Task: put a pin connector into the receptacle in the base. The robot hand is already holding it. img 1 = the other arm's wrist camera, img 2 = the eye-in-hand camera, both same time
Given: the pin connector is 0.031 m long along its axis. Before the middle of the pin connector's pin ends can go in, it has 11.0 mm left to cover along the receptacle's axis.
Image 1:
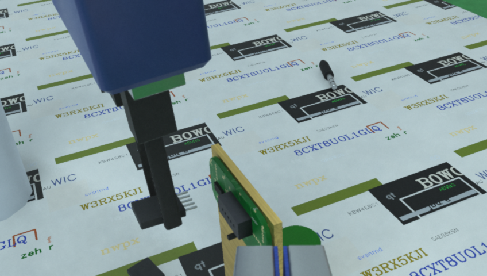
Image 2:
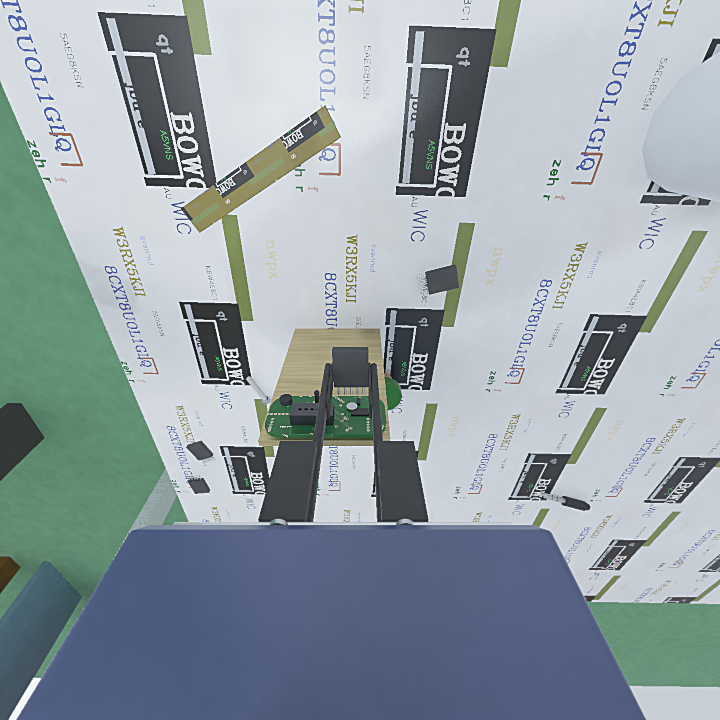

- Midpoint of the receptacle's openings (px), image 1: [227, 217]
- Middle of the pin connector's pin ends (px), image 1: [192, 199]
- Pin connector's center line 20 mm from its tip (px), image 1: [156, 209]
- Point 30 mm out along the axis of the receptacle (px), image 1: [172, 237]
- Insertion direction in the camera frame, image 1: [0.90, -0.28, 0.33]
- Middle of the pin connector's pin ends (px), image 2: [351, 394]
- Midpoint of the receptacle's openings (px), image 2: [312, 409]
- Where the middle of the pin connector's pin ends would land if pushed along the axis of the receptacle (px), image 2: [351, 408]
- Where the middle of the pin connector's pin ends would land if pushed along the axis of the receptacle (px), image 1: [210, 192]
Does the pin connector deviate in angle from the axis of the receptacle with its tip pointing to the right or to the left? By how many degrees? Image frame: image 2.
0°
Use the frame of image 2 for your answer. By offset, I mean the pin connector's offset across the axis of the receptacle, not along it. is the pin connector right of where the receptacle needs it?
yes
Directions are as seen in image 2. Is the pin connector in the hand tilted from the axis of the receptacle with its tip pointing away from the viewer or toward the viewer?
Away
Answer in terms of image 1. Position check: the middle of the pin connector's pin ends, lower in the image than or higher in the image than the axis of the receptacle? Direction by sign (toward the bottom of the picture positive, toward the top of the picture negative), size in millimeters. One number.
-15
